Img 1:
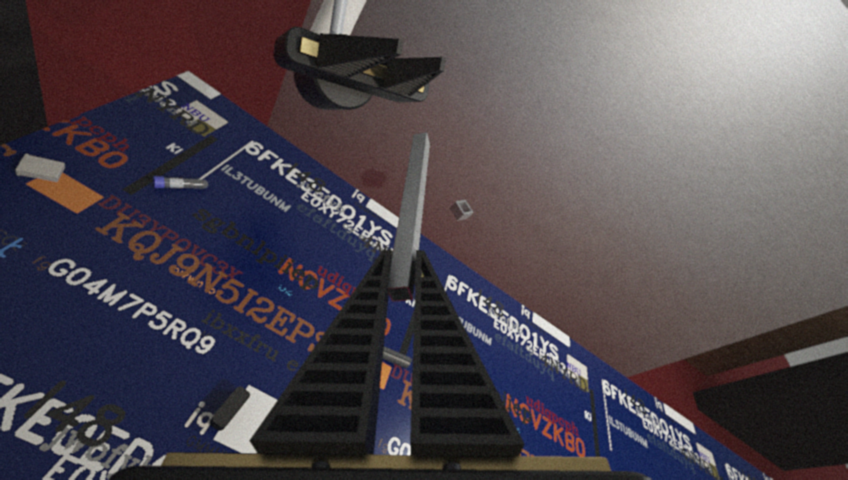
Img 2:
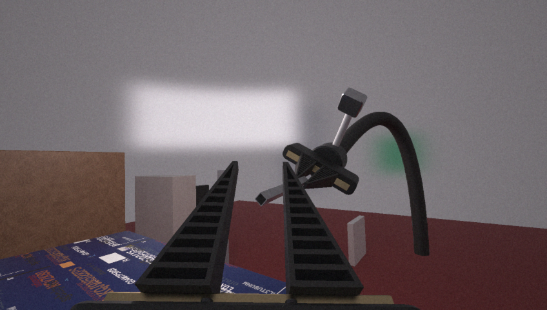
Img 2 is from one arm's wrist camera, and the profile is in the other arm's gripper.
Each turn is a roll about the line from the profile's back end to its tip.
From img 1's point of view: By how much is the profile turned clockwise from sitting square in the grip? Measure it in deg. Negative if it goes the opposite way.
-13

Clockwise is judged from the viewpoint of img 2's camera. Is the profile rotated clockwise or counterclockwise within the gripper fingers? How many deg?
clockwise, 13°
